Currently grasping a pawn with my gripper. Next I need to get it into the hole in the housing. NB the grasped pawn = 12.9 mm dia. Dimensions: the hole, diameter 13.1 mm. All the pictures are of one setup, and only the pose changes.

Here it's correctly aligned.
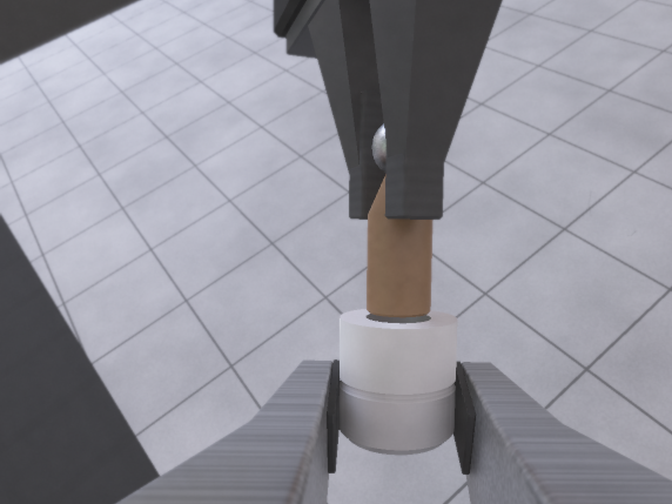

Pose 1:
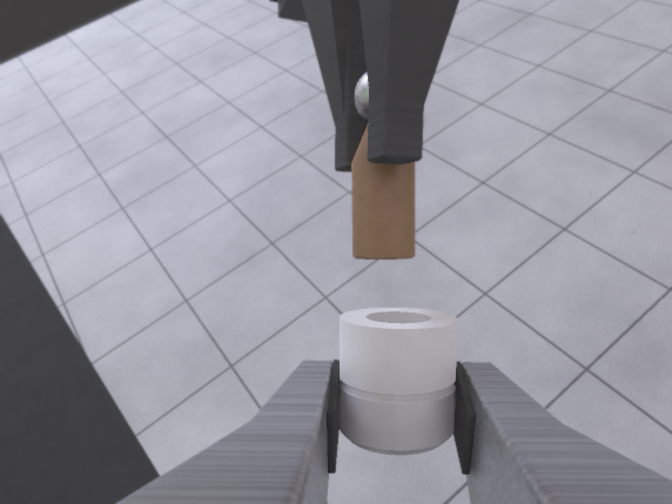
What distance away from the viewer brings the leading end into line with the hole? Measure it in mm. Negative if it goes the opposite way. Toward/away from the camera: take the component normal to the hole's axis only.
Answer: -3.3
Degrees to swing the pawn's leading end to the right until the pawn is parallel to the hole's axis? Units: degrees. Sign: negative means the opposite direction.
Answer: -1
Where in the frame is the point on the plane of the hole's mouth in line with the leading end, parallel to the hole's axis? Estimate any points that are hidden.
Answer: [382, 313]
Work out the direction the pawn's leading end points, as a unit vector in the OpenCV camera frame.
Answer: [0.01, 1.00, 0.07]
